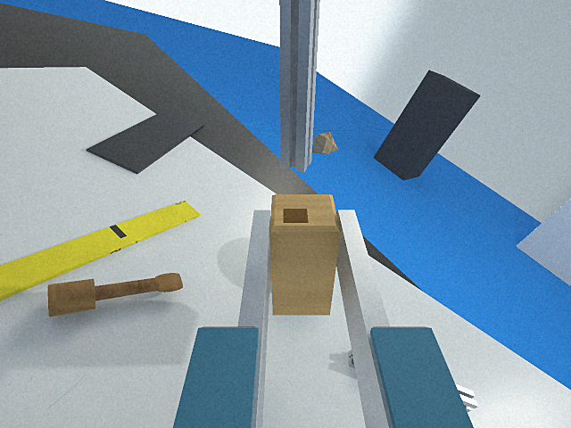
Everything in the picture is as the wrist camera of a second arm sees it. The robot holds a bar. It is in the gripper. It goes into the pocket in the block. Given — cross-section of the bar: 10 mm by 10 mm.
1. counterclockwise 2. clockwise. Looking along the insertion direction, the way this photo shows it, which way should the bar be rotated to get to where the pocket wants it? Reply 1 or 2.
1

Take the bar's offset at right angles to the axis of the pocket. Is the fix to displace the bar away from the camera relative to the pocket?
No

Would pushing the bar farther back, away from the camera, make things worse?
Yes
